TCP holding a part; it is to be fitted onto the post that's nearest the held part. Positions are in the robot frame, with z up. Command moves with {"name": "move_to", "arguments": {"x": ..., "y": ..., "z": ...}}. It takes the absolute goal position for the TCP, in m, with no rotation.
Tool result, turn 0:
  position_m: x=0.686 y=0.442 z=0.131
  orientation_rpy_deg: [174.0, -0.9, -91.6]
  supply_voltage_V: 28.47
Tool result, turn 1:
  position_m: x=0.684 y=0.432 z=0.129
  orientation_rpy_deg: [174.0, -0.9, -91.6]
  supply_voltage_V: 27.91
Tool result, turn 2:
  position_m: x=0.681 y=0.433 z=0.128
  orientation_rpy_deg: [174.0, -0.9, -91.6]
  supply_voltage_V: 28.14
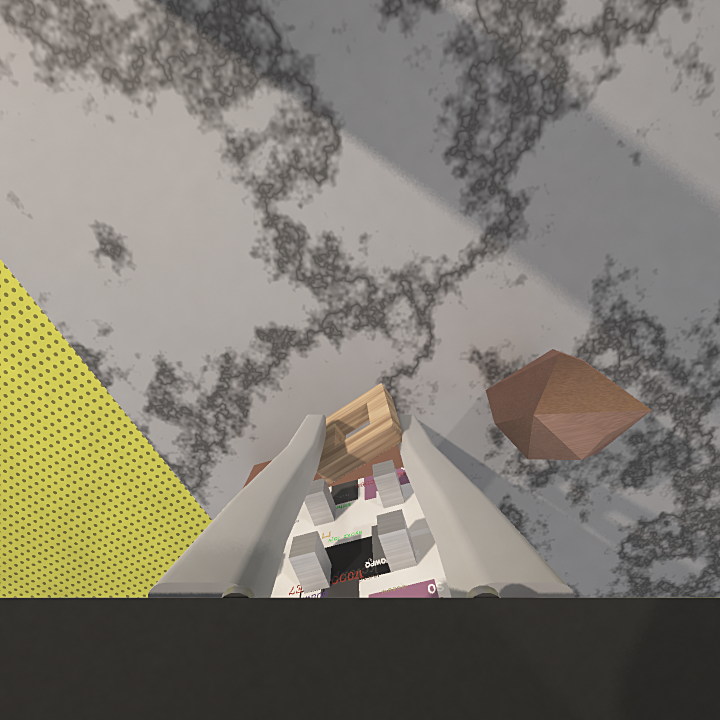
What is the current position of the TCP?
x=0.681 y=0.433 z=0.128

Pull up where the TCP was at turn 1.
x=0.684 y=0.432 z=0.129
